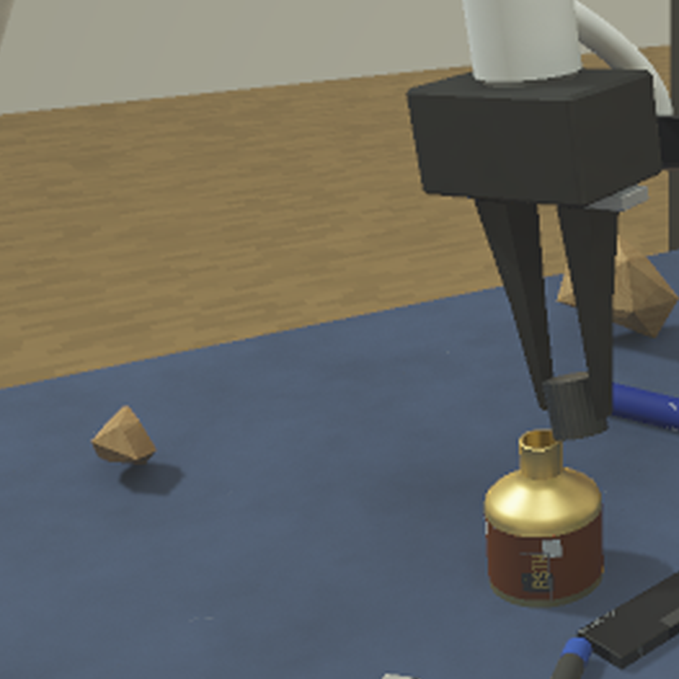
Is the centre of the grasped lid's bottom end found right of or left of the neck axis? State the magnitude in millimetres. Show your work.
Lower end at [581, 433], neck at [540, 439]
Gap along the axis ≈ 4.3 mm
Pushed straight on, it lands at [581, 442]
Its miss has a component of 40.7 px right
Scale that way ≈ 2.33 px/mm
Offset = 40.7 / 2.33 = 17.5 mm
=> 17.5 mm right
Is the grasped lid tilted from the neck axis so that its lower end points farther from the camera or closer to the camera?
closer
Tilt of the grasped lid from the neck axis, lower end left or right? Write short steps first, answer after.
Lower end at [581, 433]
20 mm back along its center line: [572, 389]
If it were straight, that would be at [579, 392]
The difference has a component of 7.1 px left
At about 2.36 px/mm, that's 7.1 / 2.36 = 3.0 mm
Its back end leans asin(3.0 / 20) = 9° that way, so its lower end points right
=> right
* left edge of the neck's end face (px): [518, 440]
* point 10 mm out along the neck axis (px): [539, 418]
